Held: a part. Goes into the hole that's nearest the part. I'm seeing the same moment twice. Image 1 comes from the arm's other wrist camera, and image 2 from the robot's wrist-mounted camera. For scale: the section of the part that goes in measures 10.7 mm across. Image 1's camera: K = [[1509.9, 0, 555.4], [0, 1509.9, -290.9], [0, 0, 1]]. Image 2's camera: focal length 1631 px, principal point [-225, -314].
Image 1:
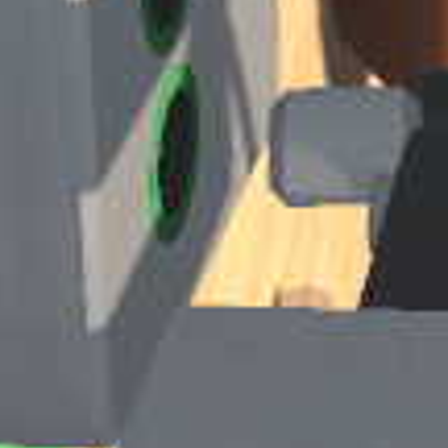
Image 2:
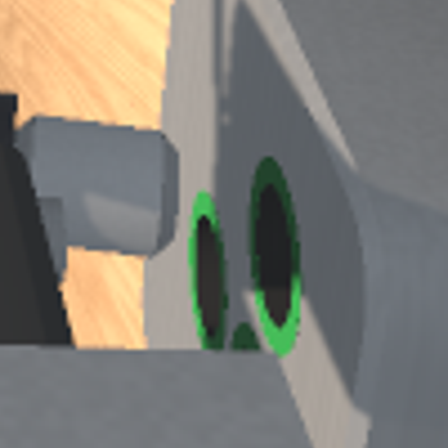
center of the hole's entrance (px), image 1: [176, 152]
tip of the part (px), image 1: [270, 147]
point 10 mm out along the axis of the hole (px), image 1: [285, 154]
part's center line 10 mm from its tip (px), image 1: [377, 144]
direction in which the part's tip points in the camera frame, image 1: [-0.99, -0.01, -0.12]
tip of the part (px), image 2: [174, 196]
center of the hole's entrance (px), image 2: [273, 254]
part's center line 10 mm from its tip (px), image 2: [57, 180]
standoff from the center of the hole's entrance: 7.5 mm
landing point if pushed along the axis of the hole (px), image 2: [262, 198]
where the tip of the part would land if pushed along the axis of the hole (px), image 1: [191, 145]
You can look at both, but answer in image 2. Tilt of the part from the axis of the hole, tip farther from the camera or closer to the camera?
closer
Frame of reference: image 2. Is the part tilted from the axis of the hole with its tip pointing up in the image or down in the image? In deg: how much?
6° down
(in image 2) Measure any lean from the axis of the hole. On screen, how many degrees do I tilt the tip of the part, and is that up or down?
6°, up
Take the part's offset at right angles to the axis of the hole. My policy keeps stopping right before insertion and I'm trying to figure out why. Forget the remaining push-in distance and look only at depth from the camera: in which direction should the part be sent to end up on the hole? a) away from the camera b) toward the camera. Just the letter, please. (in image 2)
b
